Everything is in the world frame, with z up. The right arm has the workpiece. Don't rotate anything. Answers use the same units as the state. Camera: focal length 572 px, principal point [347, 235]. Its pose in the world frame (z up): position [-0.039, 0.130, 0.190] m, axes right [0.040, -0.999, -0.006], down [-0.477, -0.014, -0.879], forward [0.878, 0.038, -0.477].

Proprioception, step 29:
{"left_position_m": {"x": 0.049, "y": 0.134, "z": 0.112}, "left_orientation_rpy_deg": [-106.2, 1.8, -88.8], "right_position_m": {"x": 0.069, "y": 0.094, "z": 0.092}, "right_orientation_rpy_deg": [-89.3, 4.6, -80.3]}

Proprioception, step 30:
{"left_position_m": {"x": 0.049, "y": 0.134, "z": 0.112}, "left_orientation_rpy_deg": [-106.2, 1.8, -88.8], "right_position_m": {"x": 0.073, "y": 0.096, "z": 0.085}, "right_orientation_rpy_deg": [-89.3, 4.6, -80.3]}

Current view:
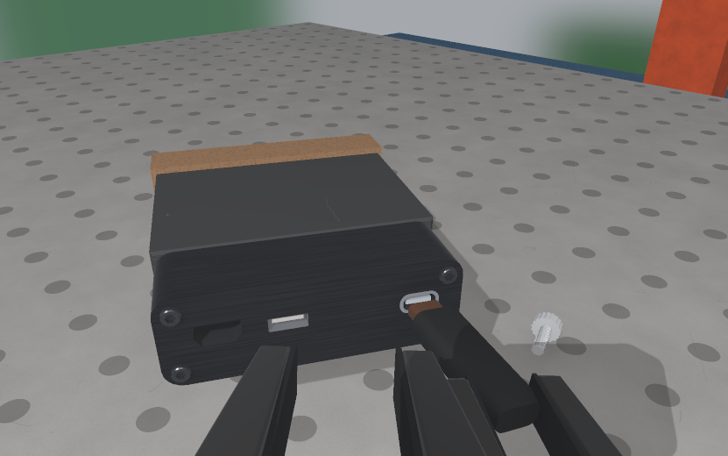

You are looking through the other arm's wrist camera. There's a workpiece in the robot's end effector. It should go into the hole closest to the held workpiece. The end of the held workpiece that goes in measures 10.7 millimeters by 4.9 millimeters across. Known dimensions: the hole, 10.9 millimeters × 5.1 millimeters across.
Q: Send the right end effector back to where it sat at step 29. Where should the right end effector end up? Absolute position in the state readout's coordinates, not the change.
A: {"x": 0.069, "y": 0.094, "z": 0.092}

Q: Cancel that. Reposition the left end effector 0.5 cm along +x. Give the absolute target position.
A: {"x": 0.054, "y": 0.134, "z": 0.112}

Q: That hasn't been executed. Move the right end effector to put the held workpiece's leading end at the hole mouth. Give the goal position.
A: {"x": 0.076, "y": 0.097, "z": 0.085}

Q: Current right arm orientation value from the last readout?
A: [-89.3, 4.6, -80.3]
